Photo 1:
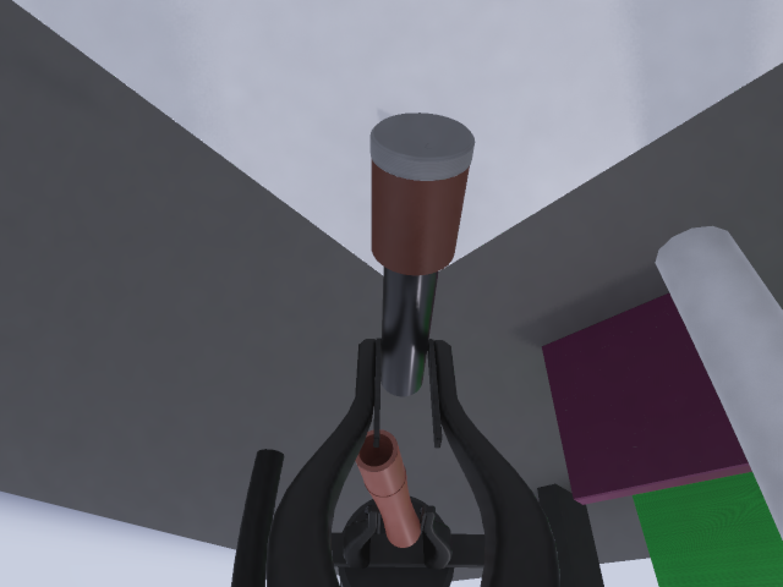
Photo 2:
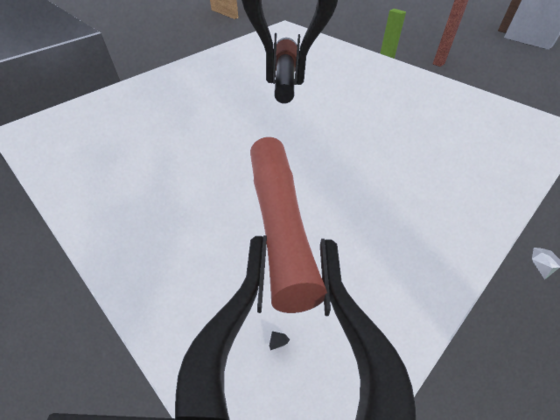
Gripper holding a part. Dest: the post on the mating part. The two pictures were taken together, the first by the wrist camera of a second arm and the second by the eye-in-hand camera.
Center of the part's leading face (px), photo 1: x=375, y=449
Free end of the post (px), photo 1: x=401, y=378
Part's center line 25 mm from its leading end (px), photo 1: x=385, y=477
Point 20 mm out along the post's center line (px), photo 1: x=398, y=413
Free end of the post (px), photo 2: x=284, y=94
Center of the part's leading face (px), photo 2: x=267, y=151
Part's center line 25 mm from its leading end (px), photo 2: x=274, y=182
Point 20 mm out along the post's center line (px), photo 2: x=283, y=110
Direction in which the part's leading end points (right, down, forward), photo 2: [-0.15, -0.69, 0.70]
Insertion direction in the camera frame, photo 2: [0.03, -0.71, 0.70]
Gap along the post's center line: 55.0 mm
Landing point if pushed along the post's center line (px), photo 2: x=272, y=100
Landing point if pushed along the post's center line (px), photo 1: x=377, y=364

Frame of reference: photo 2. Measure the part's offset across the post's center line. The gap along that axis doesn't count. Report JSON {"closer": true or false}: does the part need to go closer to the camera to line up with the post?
{"closer": true}

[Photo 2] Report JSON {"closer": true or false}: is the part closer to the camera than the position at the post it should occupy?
{"closer": false}

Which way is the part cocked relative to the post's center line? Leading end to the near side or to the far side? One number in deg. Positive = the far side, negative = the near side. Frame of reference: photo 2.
1.5

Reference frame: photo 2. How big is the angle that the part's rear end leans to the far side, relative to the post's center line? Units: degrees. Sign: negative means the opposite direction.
-1.5

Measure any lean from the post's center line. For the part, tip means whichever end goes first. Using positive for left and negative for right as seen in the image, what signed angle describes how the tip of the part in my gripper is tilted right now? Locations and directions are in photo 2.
10.3°
